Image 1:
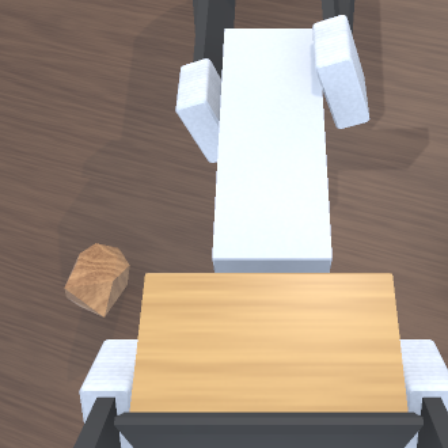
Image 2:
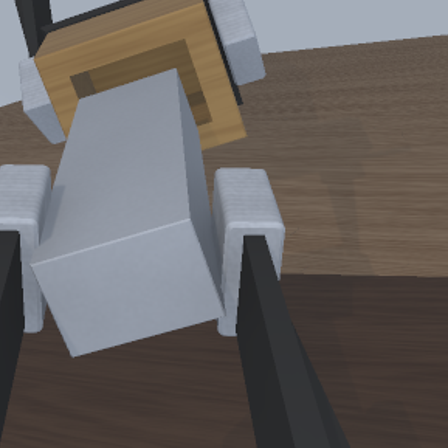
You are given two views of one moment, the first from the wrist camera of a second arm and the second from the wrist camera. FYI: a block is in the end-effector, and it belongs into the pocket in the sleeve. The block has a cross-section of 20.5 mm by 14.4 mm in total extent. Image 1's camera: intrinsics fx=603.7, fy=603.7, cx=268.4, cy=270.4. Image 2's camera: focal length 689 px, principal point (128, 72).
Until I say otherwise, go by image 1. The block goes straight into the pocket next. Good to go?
Yes. It's lined up and straight, so slide it straight in.

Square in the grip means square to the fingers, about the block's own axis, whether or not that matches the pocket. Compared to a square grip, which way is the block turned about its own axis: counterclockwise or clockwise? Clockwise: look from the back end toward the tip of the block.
counterclockwise
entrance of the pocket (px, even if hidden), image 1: (268, 315)
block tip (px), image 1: (272, 279)
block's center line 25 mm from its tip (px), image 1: (271, 169)
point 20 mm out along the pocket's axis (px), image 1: (268, 219)
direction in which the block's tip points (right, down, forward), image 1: [0.00, 0.87, -0.49]
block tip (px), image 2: (139, 115)
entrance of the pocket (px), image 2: (141, 99)
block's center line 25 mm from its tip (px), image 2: (135, 170)
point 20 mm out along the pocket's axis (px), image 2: (139, 136)
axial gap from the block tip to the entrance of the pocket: 7.5 mm
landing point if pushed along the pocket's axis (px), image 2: (139, 102)
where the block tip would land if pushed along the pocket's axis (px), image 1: (272, 316)

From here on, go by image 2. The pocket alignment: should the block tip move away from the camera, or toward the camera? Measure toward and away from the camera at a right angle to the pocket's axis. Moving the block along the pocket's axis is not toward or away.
toward

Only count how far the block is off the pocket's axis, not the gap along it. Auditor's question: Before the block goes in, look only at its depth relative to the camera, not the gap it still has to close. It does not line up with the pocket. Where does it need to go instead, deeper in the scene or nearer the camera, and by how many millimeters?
Nearer the camera, 0.7 mm
